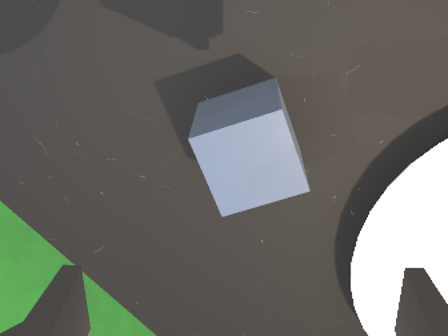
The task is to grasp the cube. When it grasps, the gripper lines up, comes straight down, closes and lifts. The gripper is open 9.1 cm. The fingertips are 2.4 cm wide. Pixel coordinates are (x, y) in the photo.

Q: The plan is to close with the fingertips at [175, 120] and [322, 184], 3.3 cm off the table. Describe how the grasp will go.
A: It's held firmly, and lifts cleanly.
